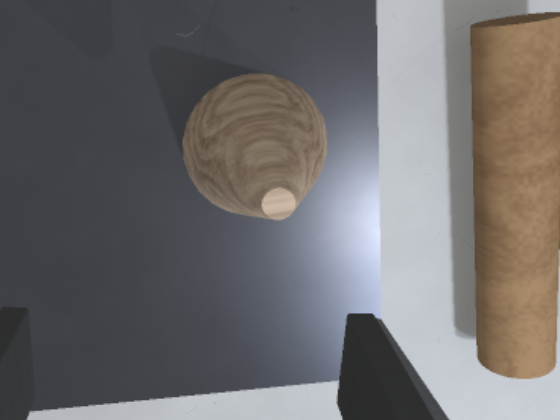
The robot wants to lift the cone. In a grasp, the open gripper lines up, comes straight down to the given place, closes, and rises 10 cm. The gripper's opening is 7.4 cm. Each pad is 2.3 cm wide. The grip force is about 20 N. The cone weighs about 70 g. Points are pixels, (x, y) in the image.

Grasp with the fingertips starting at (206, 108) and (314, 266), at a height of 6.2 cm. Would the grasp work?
Yes
